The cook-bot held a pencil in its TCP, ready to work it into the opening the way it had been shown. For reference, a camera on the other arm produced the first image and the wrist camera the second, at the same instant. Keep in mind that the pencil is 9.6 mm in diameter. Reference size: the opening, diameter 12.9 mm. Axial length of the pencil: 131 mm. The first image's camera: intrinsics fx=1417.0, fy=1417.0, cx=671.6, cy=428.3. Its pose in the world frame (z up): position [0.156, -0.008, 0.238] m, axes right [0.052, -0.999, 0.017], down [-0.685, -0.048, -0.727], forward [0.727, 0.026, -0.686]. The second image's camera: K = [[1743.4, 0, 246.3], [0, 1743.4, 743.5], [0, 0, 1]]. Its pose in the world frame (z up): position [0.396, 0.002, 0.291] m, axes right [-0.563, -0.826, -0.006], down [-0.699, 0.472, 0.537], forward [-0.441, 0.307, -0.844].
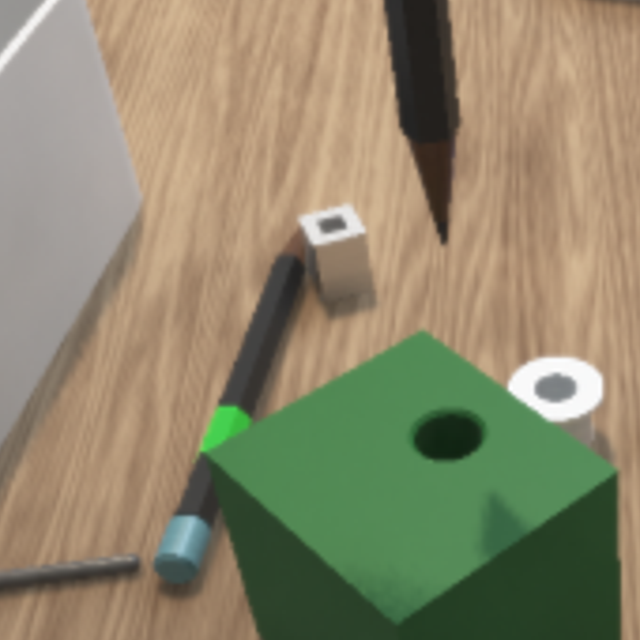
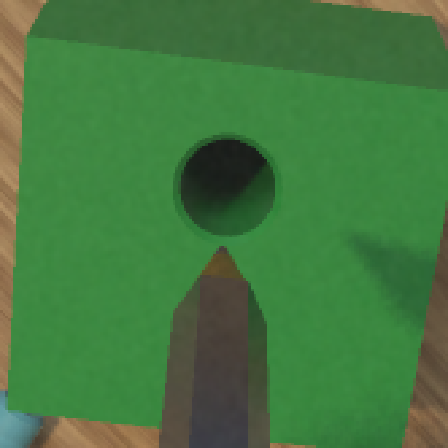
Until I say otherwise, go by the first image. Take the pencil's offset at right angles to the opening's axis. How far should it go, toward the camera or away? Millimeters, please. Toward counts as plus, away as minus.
+2.8 mm

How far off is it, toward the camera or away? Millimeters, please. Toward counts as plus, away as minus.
-2.8 mm
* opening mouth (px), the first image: (448, 434)
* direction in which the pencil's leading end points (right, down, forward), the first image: [-0.02, 0.72, 0.69]
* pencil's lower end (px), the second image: (222, 249)
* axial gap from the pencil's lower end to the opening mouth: 41.2 mm

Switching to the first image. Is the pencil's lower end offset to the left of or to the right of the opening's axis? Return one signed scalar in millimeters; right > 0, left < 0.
3.3

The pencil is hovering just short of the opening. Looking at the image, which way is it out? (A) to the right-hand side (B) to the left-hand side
A
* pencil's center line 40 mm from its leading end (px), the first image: (419, 28)
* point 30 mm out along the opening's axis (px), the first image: (432, 308)
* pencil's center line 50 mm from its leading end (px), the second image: (215, 421)
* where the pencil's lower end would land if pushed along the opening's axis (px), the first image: (464, 422)

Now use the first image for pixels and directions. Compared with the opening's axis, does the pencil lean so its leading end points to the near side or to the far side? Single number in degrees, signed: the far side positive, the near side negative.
0
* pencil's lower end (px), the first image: (444, 244)
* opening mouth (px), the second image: (227, 190)
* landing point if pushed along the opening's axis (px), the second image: (228, 157)
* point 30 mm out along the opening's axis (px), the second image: (223, 258)
